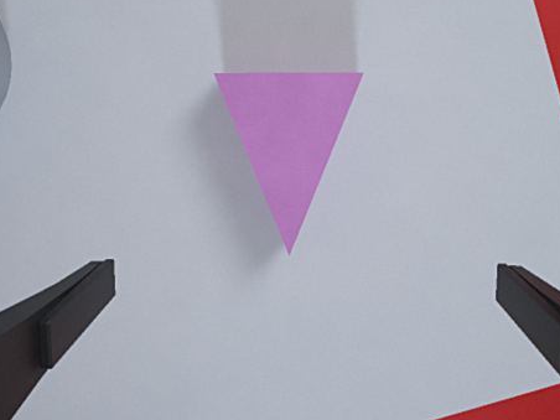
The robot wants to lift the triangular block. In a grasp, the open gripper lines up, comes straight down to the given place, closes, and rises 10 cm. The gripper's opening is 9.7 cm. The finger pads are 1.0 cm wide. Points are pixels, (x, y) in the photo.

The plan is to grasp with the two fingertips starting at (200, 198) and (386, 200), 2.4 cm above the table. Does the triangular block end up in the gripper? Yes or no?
Yes
